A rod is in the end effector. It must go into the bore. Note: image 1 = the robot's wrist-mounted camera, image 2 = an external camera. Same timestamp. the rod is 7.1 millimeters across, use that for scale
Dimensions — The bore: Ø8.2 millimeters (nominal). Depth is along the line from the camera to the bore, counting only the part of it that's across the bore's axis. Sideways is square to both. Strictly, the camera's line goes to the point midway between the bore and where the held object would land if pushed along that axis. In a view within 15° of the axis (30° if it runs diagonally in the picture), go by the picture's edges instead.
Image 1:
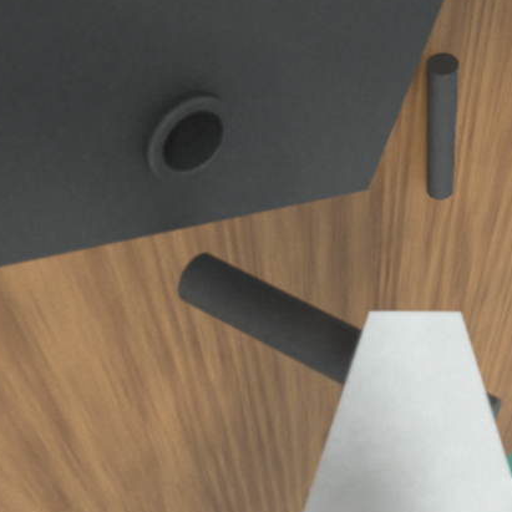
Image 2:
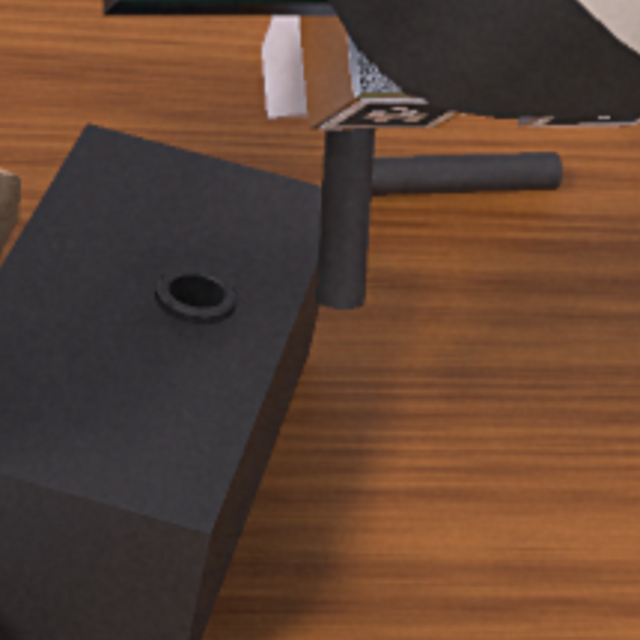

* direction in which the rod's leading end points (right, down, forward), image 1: [-0.86, -0.40, 0.31]
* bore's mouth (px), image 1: (195, 142)

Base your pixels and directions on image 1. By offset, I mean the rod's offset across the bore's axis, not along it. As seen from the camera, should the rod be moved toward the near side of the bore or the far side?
near

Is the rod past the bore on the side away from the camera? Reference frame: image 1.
Yes
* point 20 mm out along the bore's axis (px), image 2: (219, 173)
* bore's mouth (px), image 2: (197, 290)
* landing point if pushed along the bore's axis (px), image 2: (337, 311)

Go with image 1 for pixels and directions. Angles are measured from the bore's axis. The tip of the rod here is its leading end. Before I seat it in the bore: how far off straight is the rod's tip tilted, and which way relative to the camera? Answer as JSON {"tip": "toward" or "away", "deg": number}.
{"tip": "toward", "deg": 2}

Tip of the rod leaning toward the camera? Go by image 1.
Yes
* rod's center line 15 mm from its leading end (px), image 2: (346, 202)

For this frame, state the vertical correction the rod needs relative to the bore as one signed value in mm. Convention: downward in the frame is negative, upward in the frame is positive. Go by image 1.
+11.7 mm

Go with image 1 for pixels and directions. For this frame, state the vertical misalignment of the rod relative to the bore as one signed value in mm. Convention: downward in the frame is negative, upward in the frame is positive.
-11.7 mm
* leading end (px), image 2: (340, 300)
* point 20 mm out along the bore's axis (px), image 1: (305, 242)
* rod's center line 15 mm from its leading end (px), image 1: (288, 324)
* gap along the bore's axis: 1.9 mm
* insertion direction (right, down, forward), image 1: [-0.70, -0.60, 0.39]
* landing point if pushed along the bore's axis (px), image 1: (188, 268)
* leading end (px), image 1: (196, 277)

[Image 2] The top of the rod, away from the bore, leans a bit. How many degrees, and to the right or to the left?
8° to the left

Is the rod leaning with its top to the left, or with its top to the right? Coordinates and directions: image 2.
Top to the left

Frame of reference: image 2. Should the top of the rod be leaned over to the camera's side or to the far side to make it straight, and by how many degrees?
To the camera's side, 13 degrees.

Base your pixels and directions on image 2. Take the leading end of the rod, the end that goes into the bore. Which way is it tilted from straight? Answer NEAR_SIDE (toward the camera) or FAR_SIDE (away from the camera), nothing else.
NEAR_SIDE
